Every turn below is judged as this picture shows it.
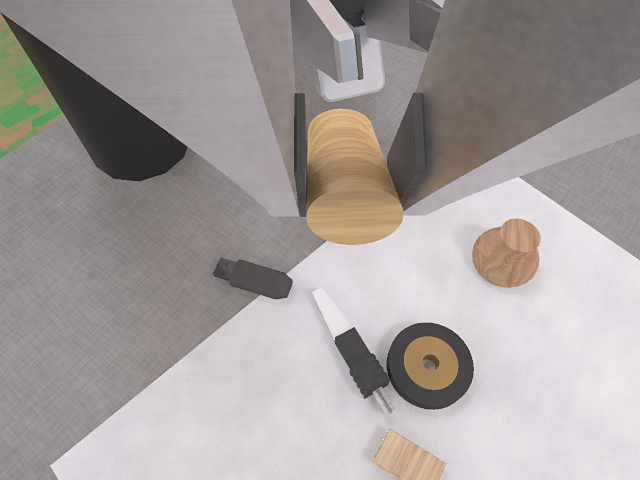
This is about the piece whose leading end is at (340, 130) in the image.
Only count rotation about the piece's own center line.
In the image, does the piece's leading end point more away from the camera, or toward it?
away
